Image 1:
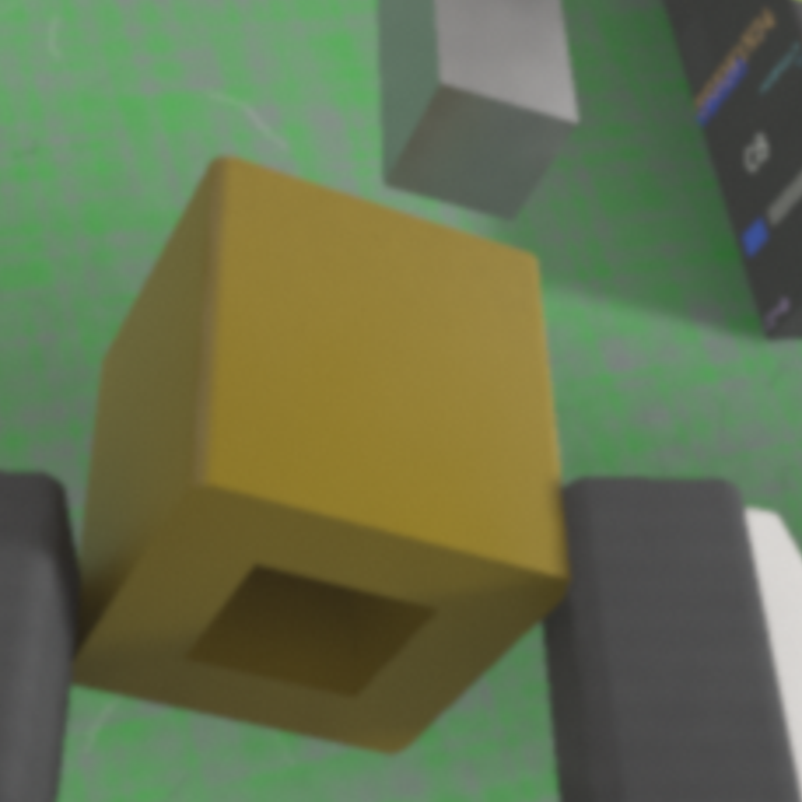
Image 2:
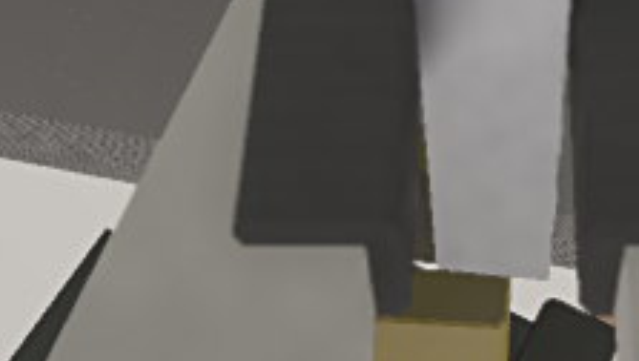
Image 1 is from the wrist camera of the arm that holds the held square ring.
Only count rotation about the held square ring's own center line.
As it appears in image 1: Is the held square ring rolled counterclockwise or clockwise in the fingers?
Clockwise
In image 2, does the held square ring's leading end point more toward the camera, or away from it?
Toward
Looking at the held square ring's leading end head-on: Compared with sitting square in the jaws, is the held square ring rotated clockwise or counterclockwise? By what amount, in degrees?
Counterclockwise, 24°
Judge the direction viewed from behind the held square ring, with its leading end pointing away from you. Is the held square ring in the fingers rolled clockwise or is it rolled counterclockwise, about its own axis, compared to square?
Clockwise
